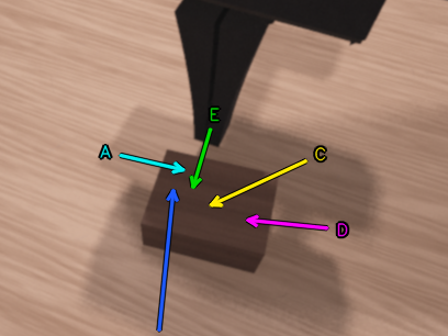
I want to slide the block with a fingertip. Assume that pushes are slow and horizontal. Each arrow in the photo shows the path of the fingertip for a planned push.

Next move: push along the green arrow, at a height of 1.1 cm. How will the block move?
It slides, and turns counterclockwise by about 15° (seen from above).
